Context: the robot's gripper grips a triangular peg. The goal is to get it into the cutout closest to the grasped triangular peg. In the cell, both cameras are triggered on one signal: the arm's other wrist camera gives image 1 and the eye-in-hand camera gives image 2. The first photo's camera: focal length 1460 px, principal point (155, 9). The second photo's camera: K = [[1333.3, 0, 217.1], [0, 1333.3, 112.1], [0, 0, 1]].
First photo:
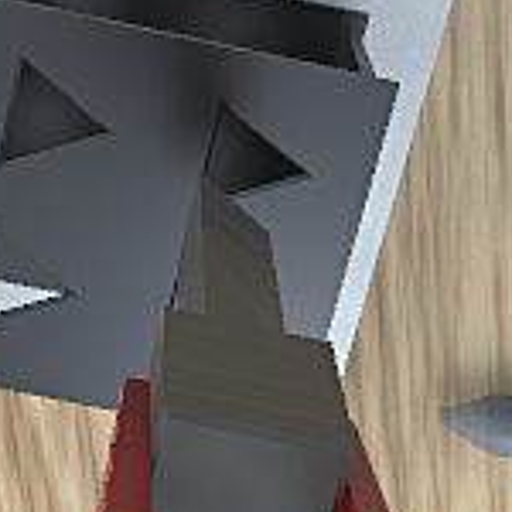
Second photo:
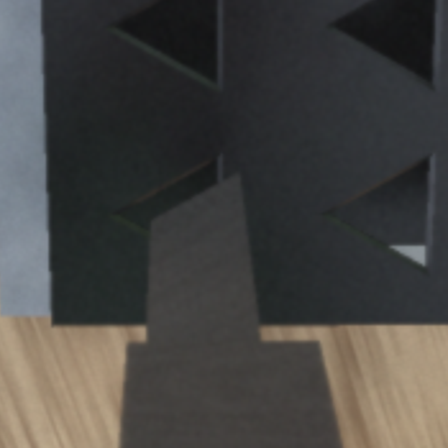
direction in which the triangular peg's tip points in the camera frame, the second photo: [-0.03, -0.31, 0.95]
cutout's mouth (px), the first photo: (242, 162)
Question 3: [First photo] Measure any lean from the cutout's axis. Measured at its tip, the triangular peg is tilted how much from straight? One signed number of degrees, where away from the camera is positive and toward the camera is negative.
+4°
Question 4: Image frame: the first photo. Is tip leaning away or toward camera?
away
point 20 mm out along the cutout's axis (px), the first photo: (247, 205)
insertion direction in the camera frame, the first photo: [0.01, -0.29, 0.96]
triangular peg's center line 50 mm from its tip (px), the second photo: (218, 357)
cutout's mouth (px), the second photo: (184, 215)
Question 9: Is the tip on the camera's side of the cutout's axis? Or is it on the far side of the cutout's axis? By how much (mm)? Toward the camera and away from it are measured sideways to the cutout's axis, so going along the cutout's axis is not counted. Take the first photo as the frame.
far side, 3.5 mm
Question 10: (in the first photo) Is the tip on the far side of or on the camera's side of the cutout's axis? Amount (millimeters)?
far side, 3.5 mm
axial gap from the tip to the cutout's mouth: 18.1 mm
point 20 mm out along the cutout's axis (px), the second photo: (182, 252)
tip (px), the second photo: (209, 219)
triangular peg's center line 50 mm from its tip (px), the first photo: (224, 343)
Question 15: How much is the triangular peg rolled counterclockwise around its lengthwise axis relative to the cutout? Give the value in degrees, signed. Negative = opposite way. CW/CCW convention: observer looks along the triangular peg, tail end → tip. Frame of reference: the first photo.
0
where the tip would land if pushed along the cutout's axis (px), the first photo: (213, 181)
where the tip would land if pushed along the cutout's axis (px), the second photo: (209, 189)
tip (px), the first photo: (215, 221)
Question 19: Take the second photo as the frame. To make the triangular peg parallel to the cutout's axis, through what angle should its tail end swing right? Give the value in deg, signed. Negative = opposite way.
-1
